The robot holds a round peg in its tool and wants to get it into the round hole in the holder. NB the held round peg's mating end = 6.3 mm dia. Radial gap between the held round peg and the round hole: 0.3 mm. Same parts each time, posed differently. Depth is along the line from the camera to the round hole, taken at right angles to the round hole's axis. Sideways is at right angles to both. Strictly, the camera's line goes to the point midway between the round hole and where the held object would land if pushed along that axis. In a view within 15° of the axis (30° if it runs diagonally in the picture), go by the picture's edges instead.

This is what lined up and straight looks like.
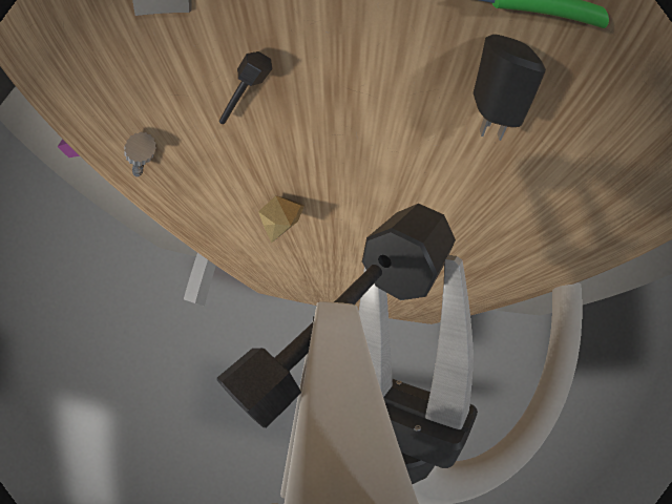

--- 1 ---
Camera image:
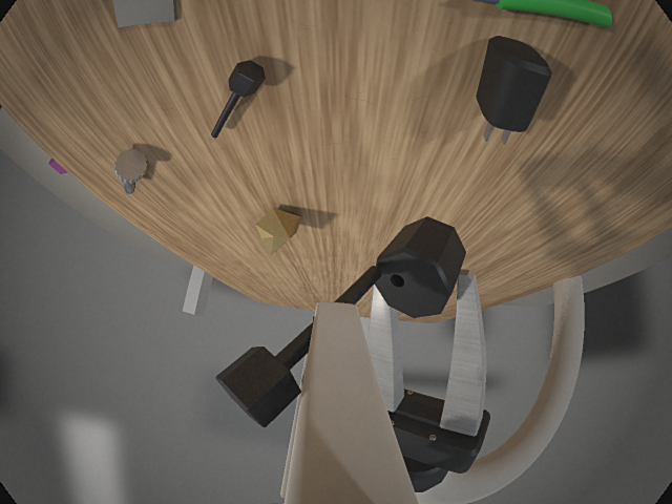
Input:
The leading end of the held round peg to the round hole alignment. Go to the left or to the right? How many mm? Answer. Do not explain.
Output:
Right, 10 mm

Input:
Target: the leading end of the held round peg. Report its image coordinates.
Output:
(375, 272)

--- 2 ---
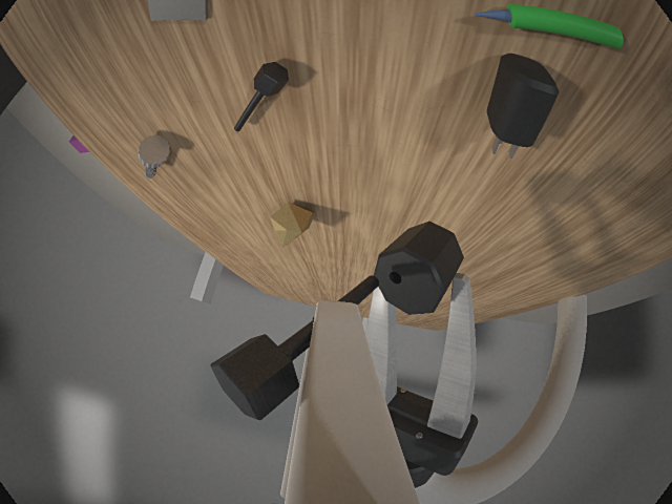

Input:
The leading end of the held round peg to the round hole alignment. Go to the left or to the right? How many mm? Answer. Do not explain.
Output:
Right, 6 mm

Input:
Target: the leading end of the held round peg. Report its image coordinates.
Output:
(373, 281)
